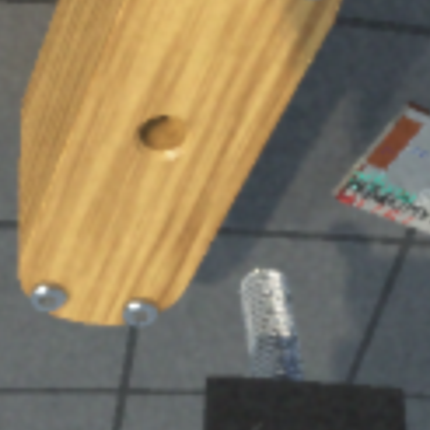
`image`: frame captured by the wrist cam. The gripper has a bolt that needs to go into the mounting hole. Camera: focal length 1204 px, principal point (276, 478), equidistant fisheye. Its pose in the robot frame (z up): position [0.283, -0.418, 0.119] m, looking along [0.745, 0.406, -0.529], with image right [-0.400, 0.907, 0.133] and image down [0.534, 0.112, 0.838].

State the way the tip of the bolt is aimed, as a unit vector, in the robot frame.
[0.03, 0.03, -1.00]
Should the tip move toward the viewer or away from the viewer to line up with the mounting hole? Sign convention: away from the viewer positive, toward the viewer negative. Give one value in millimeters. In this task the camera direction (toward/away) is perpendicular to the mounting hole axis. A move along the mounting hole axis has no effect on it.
-5.8
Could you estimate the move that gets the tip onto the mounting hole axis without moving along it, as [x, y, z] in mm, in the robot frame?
[-0.6, -11.4, 0.0]
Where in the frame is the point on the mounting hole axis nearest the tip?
(177, 264)
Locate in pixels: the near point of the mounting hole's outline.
(160, 120)
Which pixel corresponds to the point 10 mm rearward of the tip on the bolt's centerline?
(273, 345)
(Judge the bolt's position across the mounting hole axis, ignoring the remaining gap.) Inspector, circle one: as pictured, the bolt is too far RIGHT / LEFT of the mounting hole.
Right
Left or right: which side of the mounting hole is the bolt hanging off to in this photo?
right
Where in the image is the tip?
(263, 284)
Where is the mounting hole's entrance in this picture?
(164, 137)
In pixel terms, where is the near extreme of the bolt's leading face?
(261, 268)
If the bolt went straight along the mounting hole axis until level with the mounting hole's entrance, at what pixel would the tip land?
(242, 159)
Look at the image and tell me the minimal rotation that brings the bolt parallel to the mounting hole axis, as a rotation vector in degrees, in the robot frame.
[-2, 2, 0]
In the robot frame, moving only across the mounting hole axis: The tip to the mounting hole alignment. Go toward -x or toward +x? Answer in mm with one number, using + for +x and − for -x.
-0.6
